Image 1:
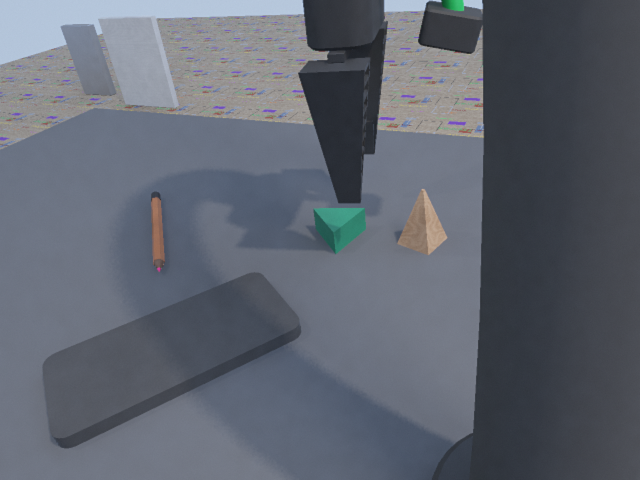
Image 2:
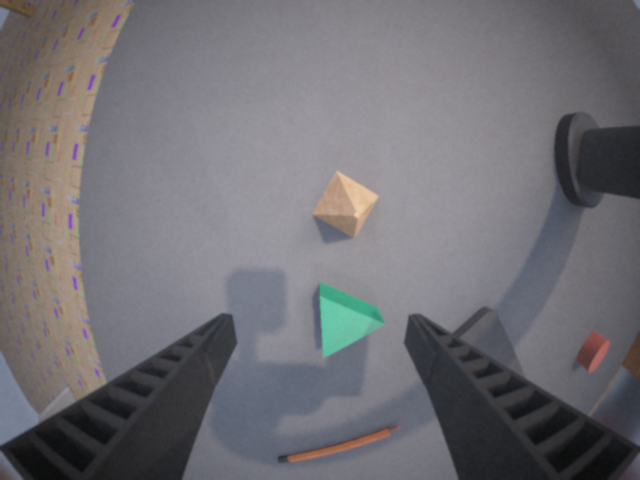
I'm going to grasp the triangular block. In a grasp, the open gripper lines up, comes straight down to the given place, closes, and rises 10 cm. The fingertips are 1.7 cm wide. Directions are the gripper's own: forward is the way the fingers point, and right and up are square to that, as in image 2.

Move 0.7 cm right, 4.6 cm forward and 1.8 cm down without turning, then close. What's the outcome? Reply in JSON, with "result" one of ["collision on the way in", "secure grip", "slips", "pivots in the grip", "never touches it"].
{"result": "secure grip"}

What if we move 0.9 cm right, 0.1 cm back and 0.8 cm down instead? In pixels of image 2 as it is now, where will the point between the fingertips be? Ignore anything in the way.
(339, 346)

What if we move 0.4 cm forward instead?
(320, 328)

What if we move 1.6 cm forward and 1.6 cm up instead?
(320, 287)

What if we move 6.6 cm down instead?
(320, 417)
